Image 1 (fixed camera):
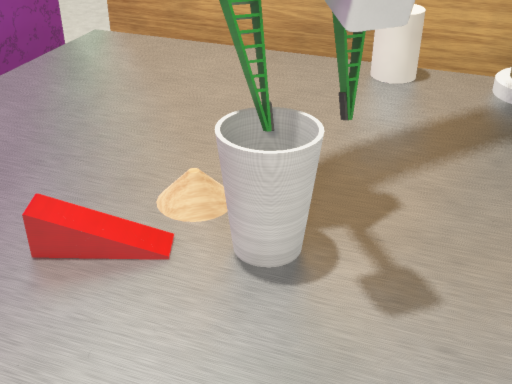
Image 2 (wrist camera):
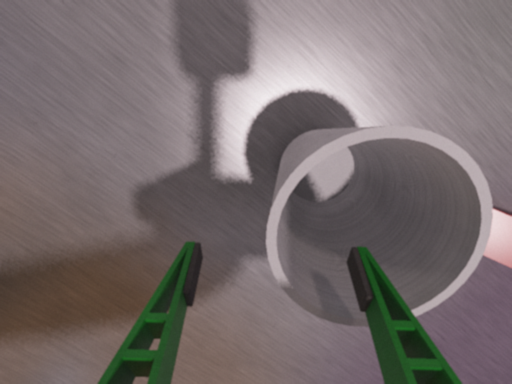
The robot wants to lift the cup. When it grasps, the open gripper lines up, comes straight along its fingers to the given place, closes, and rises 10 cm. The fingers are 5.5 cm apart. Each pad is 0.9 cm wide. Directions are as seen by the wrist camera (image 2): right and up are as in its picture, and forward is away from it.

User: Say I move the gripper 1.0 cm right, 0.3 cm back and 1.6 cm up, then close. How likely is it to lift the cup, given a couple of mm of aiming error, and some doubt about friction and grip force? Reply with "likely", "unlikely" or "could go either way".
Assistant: likely

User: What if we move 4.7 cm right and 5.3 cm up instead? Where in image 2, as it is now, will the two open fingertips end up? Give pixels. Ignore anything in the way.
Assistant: (327, 108) and (474, 111)

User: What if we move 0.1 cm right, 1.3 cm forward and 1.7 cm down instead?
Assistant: (209, 283) and (339, 287)

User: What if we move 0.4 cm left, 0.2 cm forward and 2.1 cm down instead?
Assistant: (192, 303) and (336, 308)

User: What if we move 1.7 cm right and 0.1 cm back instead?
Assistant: (247, 250) and (395, 254)
